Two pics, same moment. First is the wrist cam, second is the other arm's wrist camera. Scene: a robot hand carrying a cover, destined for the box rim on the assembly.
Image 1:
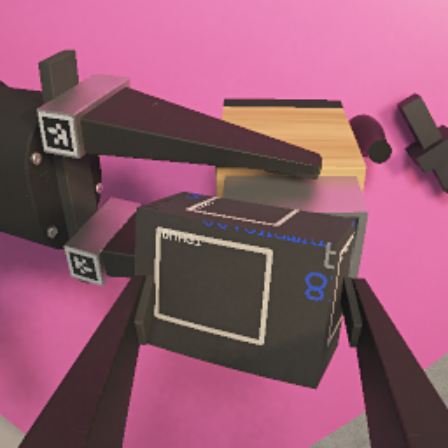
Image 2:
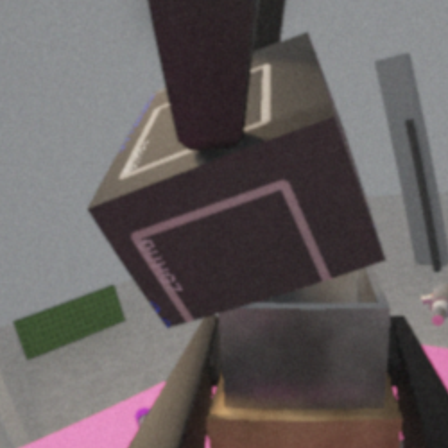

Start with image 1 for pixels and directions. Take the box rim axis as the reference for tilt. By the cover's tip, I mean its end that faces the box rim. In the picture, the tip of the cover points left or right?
right
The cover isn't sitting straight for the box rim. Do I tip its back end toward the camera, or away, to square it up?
Away
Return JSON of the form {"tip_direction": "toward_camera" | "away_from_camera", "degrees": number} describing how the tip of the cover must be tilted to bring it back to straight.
{"tip_direction": "toward_camera", "degrees": 23.1}
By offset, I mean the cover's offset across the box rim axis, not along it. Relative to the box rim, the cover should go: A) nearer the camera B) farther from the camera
B
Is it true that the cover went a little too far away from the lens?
No
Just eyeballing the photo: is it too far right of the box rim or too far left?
It's too far left.
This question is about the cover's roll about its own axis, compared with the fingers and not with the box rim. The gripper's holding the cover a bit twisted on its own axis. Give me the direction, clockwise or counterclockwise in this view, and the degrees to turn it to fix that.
Counterclockwise, 4.0°
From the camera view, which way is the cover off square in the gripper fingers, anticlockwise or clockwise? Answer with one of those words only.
clockwise
